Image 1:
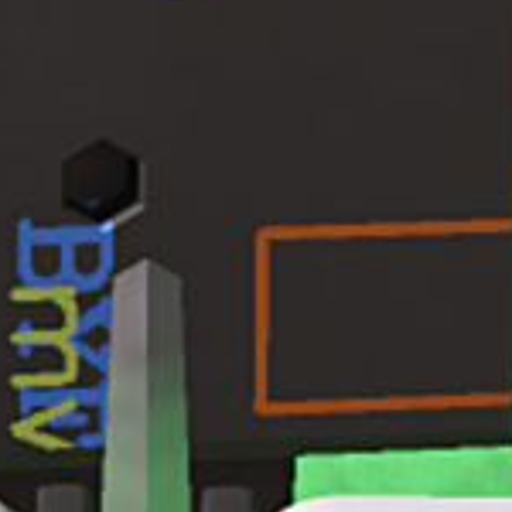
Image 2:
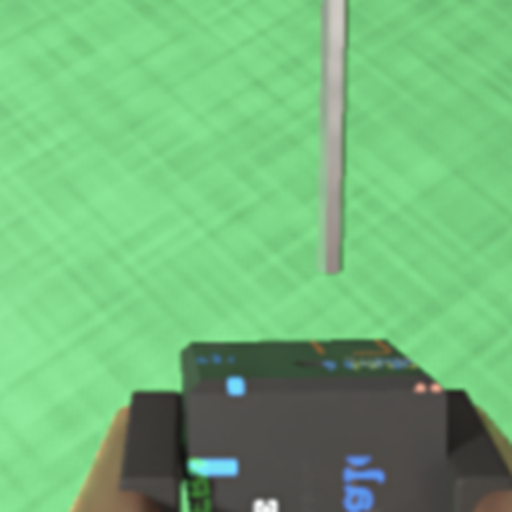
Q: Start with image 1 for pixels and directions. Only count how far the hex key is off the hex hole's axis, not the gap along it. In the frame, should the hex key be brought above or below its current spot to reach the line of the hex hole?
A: Above
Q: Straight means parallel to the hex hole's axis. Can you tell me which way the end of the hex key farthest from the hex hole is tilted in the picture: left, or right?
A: Left
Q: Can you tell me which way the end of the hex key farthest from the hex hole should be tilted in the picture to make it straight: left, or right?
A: Right
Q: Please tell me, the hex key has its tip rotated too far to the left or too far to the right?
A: Too far to the right.
